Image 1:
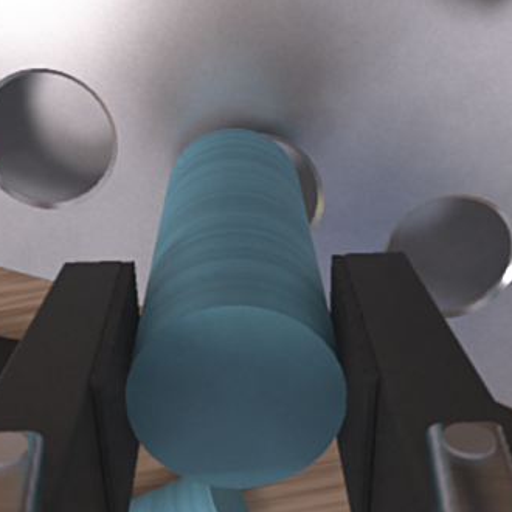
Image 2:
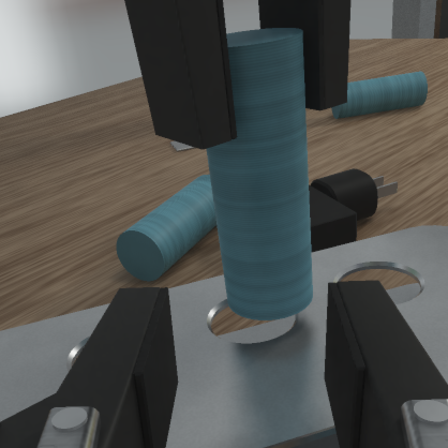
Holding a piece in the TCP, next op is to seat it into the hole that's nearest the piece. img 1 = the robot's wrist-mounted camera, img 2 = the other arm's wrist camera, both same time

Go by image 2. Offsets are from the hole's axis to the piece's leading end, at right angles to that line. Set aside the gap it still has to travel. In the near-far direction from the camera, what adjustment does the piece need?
Move it farther from the camera.

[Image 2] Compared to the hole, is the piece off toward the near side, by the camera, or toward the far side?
Toward the near side, 1.5 mm.
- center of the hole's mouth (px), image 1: (253, 202)
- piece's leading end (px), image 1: (233, 193)
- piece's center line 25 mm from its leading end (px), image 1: (233, 239)
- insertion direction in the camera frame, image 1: [0.03, -0.47, 0.88]
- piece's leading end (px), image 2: (269, 296)
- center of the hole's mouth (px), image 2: (252, 316)
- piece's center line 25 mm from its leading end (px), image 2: (263, 228)
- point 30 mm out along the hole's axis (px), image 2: (243, 237)
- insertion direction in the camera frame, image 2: [0.12, 0.83, 0.55]
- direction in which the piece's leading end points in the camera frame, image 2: [0.12, 0.83, 0.55]
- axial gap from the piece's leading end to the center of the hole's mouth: 0.0080 m
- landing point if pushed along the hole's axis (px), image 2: (271, 316)
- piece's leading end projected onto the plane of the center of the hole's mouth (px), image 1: (233, 181)

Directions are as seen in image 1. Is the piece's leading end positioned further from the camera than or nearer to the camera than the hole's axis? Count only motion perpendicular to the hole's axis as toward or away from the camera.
nearer
